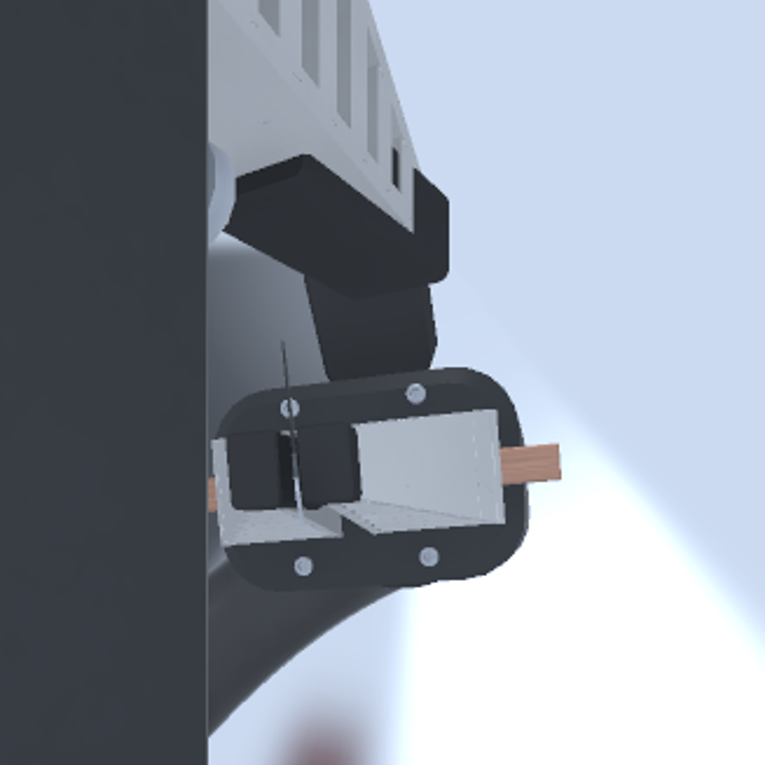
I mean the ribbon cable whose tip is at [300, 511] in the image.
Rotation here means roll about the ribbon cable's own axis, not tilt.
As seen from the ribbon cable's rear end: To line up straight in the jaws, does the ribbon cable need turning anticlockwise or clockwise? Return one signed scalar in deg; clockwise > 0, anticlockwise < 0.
+14
